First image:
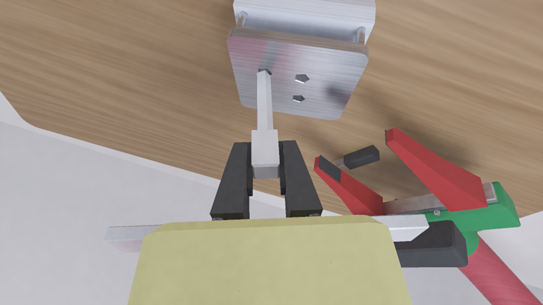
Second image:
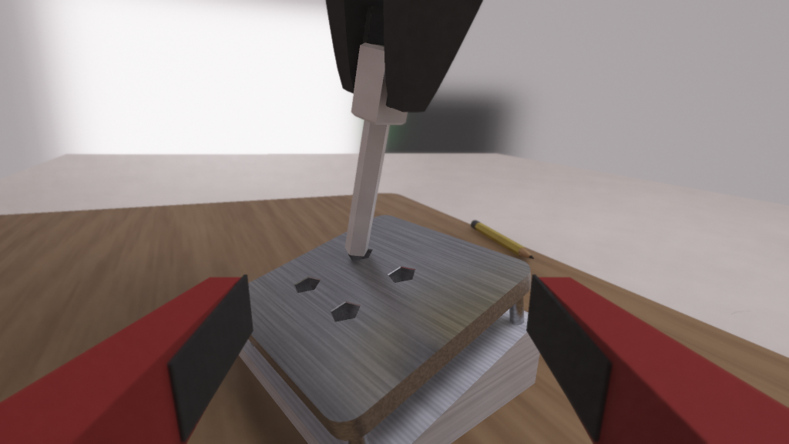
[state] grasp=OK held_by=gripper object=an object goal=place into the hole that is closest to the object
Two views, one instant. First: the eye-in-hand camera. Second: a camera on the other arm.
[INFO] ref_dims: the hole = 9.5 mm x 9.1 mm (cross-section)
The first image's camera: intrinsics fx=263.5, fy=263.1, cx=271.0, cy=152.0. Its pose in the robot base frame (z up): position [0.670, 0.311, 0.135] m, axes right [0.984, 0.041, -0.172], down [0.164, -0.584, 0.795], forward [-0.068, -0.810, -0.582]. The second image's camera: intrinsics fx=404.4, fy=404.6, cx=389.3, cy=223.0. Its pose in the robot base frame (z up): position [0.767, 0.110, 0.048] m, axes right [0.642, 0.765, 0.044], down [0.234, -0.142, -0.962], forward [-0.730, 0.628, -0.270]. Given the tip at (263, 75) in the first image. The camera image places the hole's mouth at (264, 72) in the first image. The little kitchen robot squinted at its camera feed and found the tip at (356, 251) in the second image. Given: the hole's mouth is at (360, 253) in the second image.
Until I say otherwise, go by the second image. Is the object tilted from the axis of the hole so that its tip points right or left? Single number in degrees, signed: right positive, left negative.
-20
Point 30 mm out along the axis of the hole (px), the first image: (255, 112)
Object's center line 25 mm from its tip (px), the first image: (263, 102)
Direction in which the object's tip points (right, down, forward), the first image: [-0.04, -0.81, 0.58]
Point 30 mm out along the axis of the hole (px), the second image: (343, 184)
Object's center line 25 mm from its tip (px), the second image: (365, 193)
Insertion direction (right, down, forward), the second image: [0.18, 0.88, 0.44]
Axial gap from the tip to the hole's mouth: 1.6 mm
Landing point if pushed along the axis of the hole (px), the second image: (357, 254)
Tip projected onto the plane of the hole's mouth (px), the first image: (263, 73)
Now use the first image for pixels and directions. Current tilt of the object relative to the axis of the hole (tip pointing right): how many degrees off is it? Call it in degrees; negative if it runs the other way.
-9
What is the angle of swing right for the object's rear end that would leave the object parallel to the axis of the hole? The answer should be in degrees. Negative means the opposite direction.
-9
